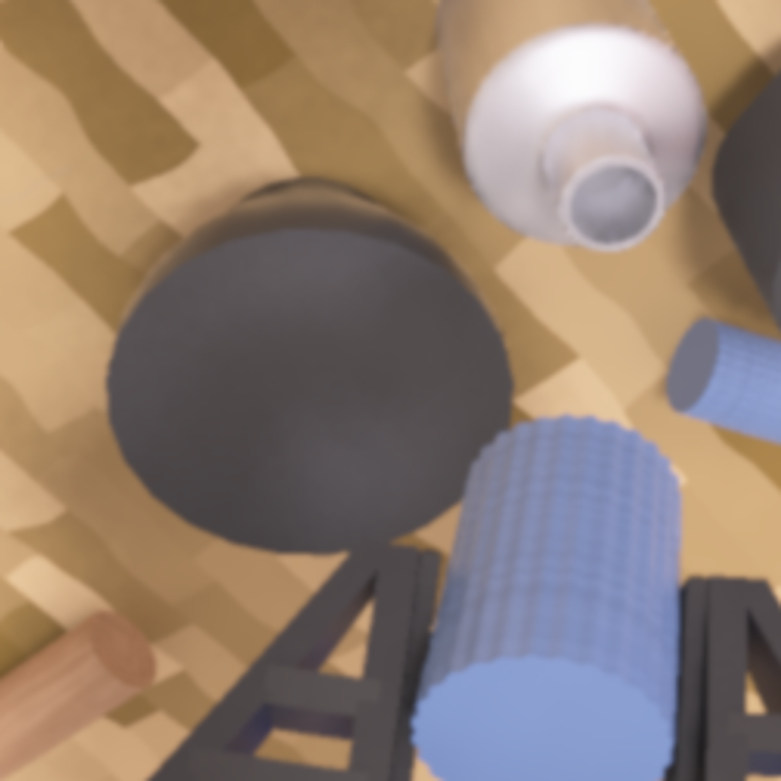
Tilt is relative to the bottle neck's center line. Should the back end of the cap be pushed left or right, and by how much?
Right, 13°
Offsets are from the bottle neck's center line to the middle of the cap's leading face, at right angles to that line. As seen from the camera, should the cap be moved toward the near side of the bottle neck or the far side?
far
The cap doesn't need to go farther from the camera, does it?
Yes, it does.
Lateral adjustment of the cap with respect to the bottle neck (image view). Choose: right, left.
Right
